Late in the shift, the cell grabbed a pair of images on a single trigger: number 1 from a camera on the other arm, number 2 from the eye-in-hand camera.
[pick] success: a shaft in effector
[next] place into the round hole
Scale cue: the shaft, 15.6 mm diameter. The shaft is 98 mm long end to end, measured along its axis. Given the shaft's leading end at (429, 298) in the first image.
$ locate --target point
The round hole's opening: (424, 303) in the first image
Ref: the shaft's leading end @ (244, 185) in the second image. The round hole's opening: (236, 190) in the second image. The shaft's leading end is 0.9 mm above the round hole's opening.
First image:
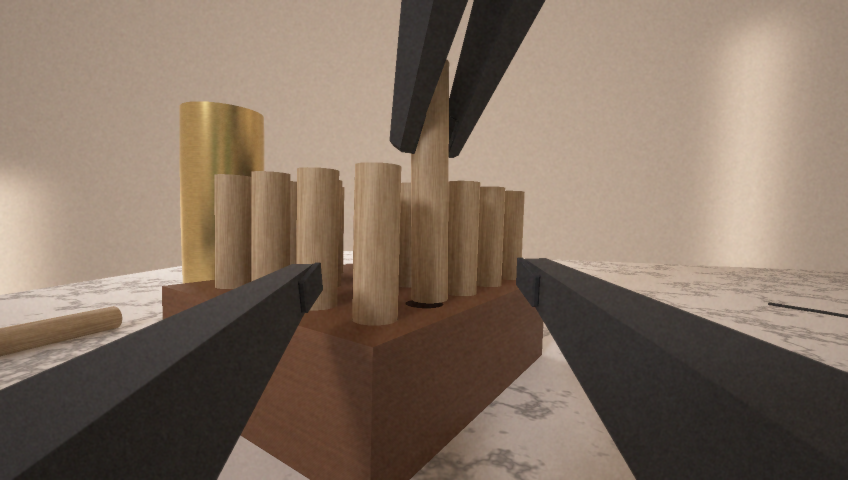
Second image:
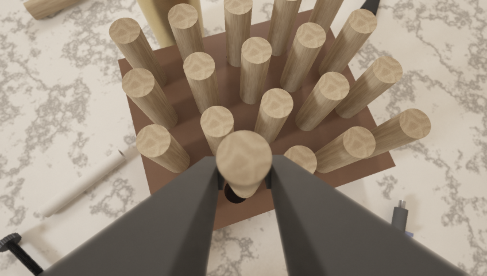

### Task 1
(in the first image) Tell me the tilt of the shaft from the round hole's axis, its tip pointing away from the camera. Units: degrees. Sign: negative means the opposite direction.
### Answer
+1
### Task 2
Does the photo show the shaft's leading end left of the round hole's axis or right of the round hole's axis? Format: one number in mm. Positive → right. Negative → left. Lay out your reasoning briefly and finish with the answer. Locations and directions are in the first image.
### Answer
Tip at (429, 298), round hole at (424, 303)
Gap along the axis ≈ 0.9 mm
Pushed straight in, it lands at (429, 300)
Its miss has a component of 5.0 px right
Scale that way ≈ 2.37 px/mm
Offset = 5.0 / 2.37 = 2.1 mm
=> +2.1
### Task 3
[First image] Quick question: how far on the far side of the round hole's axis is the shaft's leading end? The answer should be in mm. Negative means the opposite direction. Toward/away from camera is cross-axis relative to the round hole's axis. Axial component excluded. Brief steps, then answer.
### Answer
Tip at (429, 298), round hole at (424, 303)
Gap along the axis ≈ 0.9 mm
Pushed straight in, it lands at (429, 300)
Its miss has a component of 3.1 px away from the camera
Scale that way ≈ 0.53 px/mm
Offset = 3.1 / 0.53 = 5.8 mm
=> +5.8
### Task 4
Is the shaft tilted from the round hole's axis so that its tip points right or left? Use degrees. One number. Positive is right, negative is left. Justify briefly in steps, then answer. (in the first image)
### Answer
Tip at (429, 298)
50 mm back along its center line: (429, 181)
If it were straight, that would be at (432, 181)
The difference has a component of 3.2 px left
At about 2.38 px/mm, that's 3.2 / 2.38 = 1.3 mm
Its top leans asin(1.3 / 50) = 1° that way, so its tip points right
=> +1
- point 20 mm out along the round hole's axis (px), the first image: (425, 255)
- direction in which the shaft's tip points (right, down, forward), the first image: [0.00, 1.00, 0.08]
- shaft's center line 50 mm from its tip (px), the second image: (244, 176)
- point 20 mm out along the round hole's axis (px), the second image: (236, 188)
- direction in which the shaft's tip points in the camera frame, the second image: [-0.01, 0.25, 0.97]
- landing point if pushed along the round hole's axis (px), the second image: (244, 185)
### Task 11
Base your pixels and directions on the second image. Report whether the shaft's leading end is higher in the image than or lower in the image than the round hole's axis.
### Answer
higher
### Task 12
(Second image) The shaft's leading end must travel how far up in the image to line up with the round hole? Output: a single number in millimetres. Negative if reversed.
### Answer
-3.2
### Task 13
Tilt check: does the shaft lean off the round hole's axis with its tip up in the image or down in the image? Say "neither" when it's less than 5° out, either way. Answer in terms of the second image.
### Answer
neither
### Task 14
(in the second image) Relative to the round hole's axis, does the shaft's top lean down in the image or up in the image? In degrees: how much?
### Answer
0°
